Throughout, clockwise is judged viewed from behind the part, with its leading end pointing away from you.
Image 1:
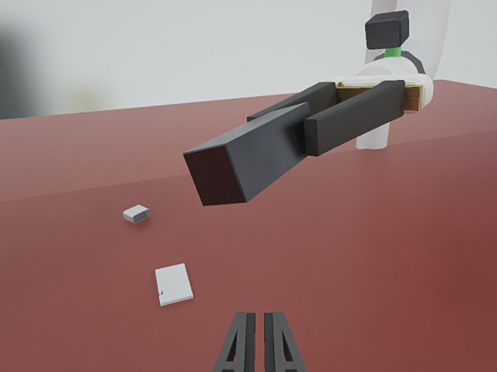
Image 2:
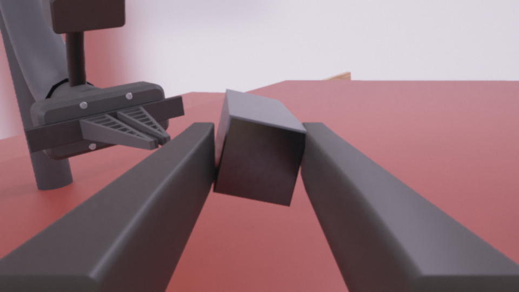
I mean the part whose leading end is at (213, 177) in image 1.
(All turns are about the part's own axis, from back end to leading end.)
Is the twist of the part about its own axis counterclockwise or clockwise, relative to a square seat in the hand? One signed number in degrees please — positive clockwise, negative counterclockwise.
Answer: 13

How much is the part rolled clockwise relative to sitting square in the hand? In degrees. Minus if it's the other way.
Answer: 13
